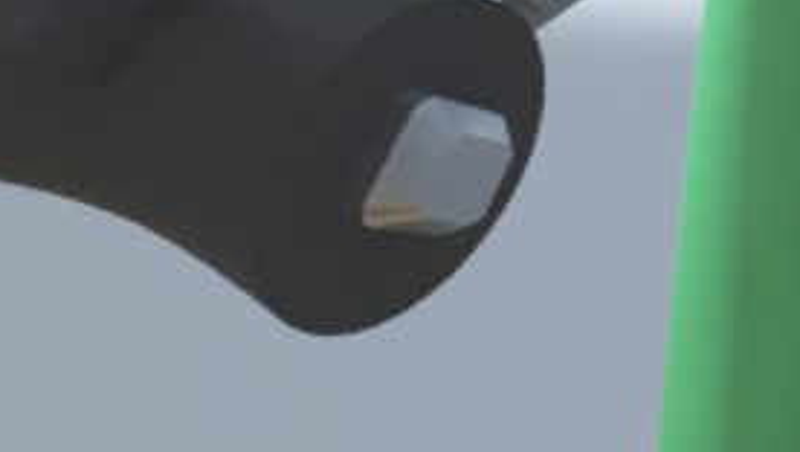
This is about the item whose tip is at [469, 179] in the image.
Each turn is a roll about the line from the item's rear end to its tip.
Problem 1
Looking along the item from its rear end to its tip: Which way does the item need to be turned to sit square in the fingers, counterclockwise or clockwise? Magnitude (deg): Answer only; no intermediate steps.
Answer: Counterclockwise, 8°
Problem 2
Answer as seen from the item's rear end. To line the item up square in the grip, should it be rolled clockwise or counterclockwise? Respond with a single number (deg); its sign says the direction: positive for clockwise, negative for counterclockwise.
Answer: -8
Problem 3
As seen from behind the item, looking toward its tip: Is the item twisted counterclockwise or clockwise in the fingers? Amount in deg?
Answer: Clockwise, 8°
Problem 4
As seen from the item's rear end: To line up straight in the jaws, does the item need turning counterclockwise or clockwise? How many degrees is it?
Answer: Counterclockwise, 8°
